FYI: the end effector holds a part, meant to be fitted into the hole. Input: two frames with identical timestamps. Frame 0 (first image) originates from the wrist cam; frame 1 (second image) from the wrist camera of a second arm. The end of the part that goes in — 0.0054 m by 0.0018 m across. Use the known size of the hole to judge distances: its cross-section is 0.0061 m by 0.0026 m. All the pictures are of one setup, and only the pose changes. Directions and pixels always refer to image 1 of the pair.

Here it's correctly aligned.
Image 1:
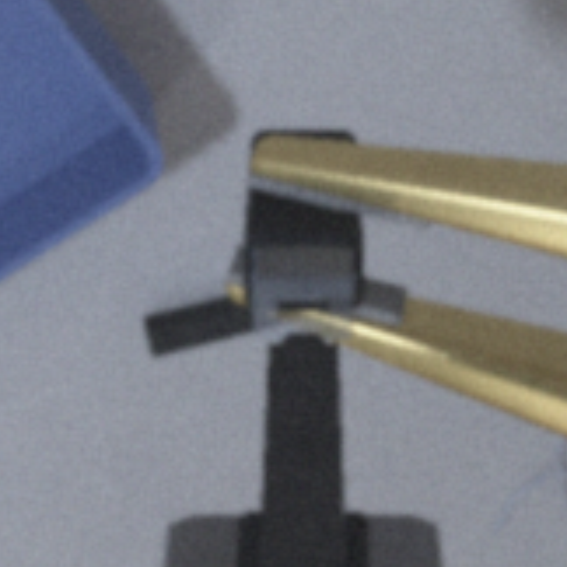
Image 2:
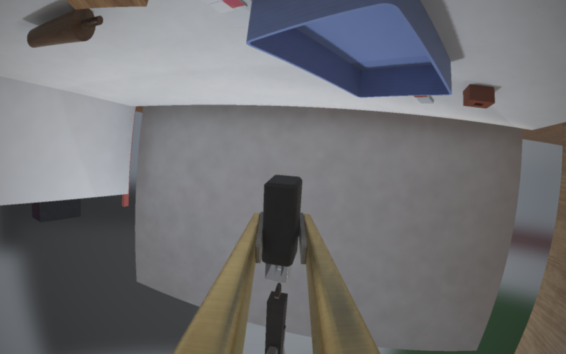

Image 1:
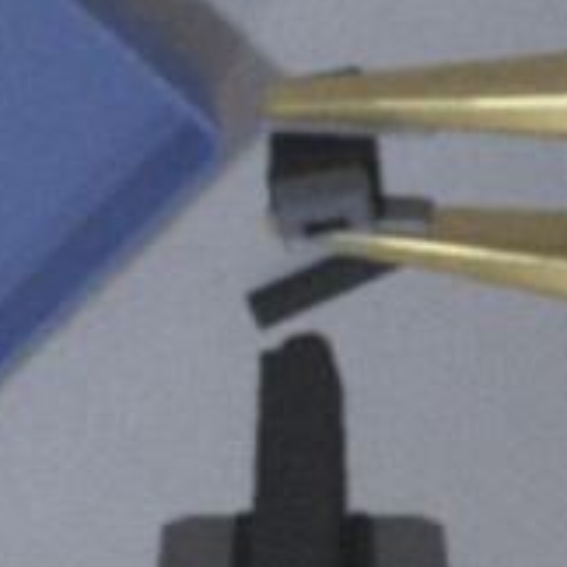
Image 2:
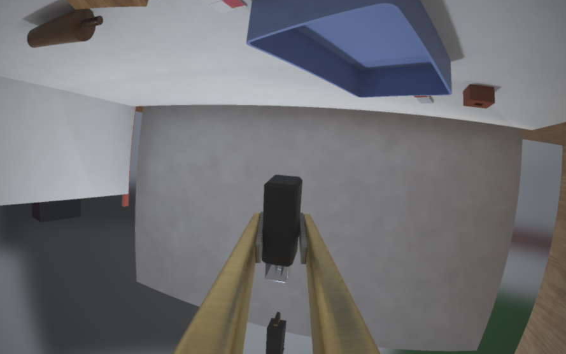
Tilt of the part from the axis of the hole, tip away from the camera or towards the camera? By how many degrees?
0°

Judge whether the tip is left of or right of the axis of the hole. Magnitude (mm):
left, 3.4 mm

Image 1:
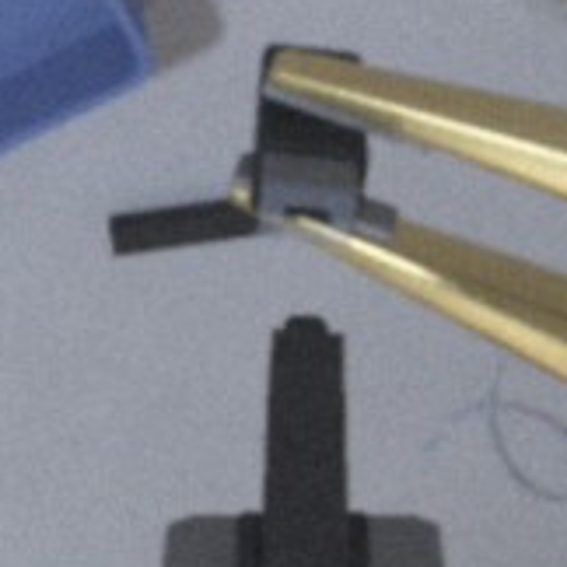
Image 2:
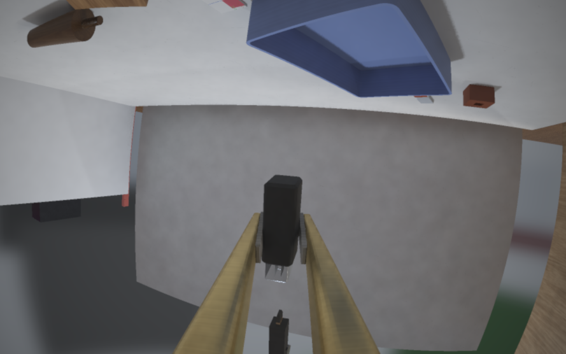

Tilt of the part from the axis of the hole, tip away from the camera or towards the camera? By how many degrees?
towards, 2°

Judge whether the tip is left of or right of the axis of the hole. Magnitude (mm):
left, 0.2 mm

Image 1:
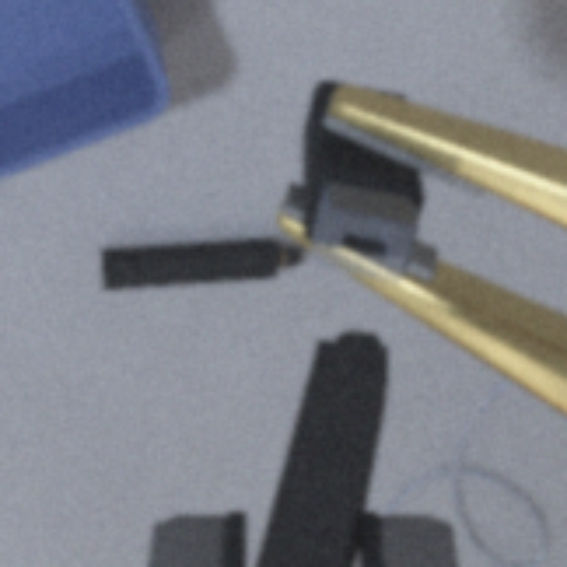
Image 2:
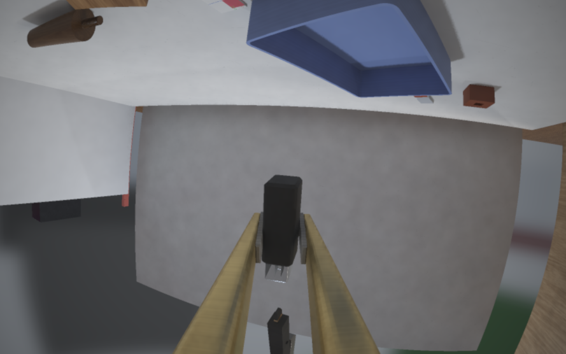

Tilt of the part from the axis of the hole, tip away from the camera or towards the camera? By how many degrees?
0°

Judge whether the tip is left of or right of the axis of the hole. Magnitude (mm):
left, 1.4 mm
